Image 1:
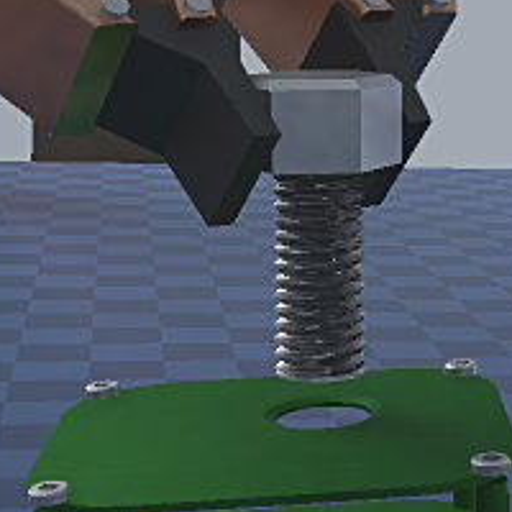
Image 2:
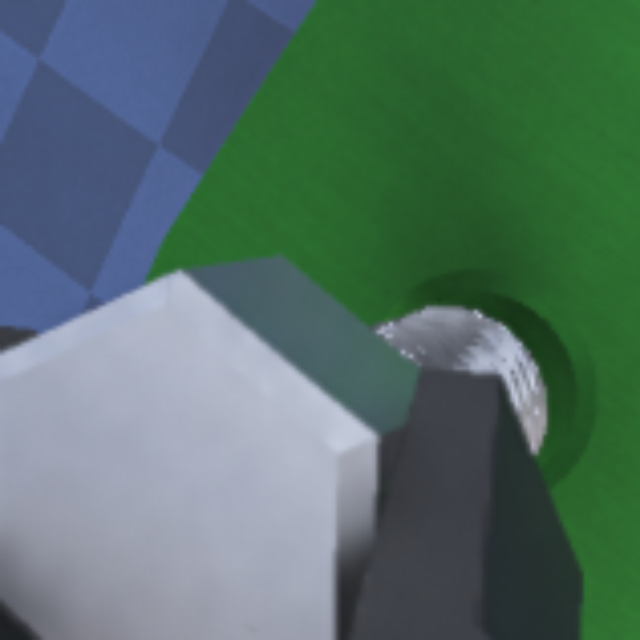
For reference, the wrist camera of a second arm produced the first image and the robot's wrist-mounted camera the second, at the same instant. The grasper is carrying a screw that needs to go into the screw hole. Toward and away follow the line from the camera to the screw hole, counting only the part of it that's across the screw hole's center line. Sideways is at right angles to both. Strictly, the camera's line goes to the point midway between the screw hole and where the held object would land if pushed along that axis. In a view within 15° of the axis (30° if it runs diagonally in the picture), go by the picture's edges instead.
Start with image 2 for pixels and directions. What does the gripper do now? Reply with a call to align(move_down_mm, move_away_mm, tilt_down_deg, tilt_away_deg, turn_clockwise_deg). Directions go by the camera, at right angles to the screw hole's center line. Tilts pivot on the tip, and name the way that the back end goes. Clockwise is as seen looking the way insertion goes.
align(0.0, 0.1, 2, -1, 0)
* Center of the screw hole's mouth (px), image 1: (323, 411)
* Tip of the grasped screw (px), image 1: (320, 373)
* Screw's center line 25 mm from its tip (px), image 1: (318, 230)
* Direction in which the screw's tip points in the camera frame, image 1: [0.01, 1.00, 0.10]
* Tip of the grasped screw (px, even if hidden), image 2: (459, 400)
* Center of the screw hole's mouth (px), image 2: (481, 388)
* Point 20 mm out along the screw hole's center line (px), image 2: (404, 429)
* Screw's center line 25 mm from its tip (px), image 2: (340, 452)
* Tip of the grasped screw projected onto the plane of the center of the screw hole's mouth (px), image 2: (482, 388)
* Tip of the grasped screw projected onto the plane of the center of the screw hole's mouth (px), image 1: (322, 411)
